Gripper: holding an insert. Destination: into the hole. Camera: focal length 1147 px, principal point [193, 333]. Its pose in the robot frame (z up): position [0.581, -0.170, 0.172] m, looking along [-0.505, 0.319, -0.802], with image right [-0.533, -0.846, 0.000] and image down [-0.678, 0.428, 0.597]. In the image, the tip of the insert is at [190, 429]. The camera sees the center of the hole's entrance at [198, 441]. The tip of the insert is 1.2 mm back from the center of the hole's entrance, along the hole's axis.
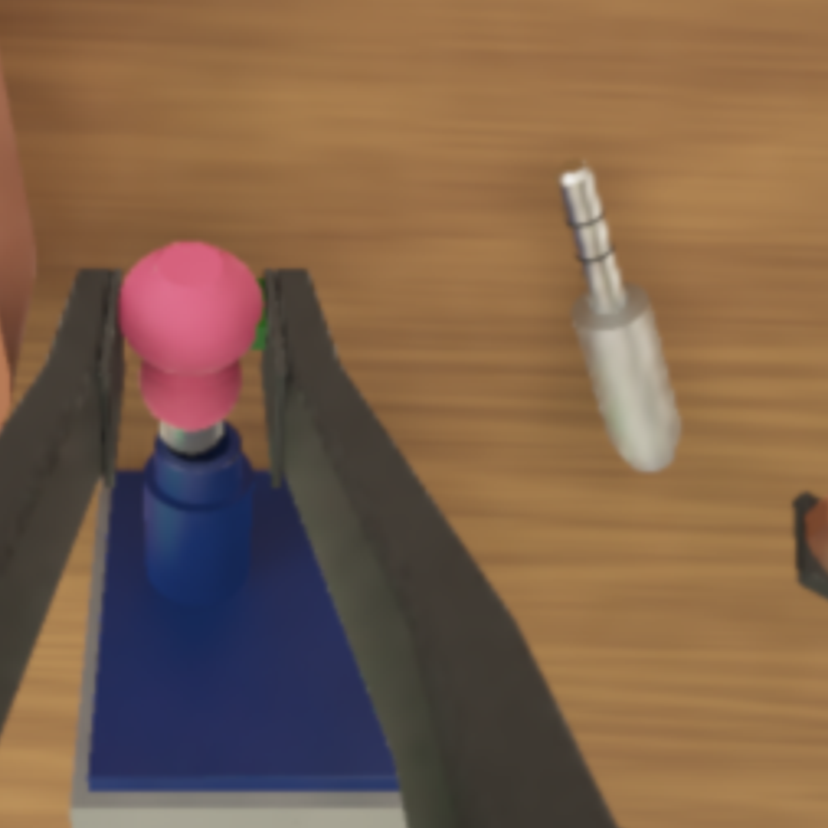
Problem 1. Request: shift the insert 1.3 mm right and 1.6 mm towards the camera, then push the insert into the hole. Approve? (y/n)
No. Tilt the insert's tail end 9° away from the camera, pivoting on its tip. Then make that move, and push it straight in.

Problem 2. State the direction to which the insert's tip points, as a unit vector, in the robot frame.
[-0.84, 0.53, -0.16]

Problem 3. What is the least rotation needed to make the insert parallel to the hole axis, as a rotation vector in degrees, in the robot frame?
[5, 8, 0]

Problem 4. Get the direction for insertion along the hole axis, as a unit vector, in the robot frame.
[-0.85, 0.53, 0.00]

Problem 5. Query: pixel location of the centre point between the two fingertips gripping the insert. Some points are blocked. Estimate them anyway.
[193, 320]

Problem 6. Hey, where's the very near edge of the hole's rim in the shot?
[198, 463]

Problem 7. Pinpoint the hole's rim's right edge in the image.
[230, 441]

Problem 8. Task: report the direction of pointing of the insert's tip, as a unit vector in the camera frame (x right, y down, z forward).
[0.00, 0.70, 0.72]

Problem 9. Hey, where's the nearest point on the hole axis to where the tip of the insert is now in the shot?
[198, 436]

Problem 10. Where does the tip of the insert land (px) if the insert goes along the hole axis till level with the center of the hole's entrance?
[190, 434]
